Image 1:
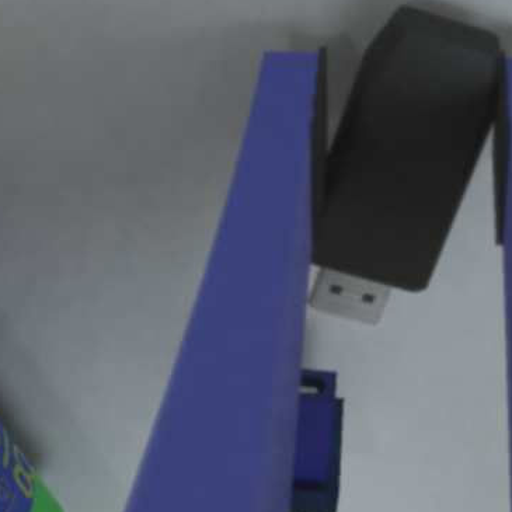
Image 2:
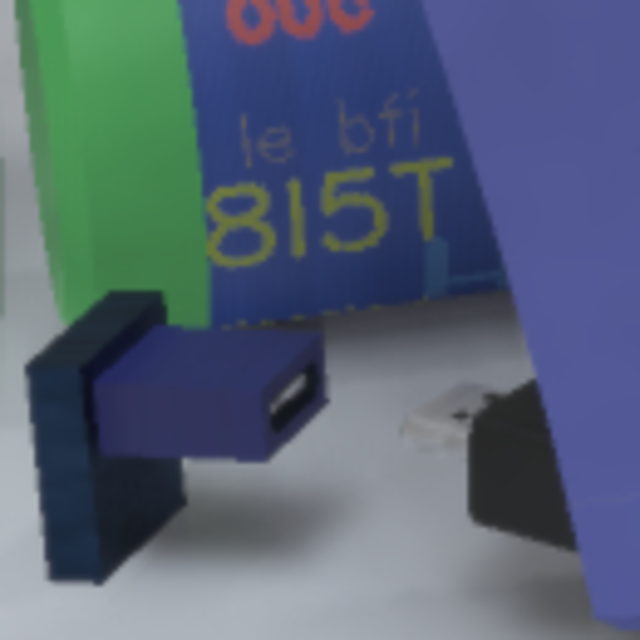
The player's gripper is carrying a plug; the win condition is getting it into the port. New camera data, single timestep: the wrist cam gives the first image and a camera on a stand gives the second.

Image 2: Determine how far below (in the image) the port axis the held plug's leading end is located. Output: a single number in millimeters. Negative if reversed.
0.5
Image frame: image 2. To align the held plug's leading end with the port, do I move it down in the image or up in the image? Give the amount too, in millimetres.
Up, 0.5 mm
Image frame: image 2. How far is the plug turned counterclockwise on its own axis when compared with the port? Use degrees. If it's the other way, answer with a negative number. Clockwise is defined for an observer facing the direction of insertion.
-0.8
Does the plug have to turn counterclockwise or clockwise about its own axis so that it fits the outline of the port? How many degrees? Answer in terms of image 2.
Counterclockwise, 0.8°
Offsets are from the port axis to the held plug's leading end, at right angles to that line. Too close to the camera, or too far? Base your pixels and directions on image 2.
Too close.
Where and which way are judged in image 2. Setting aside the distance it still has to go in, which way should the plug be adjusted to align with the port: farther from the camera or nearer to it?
Farther
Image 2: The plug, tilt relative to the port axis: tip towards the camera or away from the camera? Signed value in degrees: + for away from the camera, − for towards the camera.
8.3
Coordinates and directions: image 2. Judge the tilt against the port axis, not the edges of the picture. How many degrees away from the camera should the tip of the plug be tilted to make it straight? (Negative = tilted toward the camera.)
-8.3°
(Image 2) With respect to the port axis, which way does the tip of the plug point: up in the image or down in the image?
Up
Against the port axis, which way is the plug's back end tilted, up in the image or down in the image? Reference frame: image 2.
Down
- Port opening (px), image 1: (288, 383)
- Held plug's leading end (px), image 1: (343, 312)
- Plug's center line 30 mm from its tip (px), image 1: (432, 75)
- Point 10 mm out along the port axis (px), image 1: (295, 315)
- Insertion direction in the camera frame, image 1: [-0.14, 0.85, 0.51]
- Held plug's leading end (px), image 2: (434, 412)
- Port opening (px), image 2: (294, 397)
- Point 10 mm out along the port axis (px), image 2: (431, 404)
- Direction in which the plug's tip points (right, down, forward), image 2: [-0.88, -0.19, 0.43]
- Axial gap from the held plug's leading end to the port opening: 12.4 mm
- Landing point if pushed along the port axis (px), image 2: (264, 403)
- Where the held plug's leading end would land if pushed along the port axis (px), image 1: (331, 396)
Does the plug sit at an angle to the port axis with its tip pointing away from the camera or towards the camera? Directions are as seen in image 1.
Towards
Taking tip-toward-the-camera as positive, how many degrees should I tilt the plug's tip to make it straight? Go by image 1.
-7.5 degrees
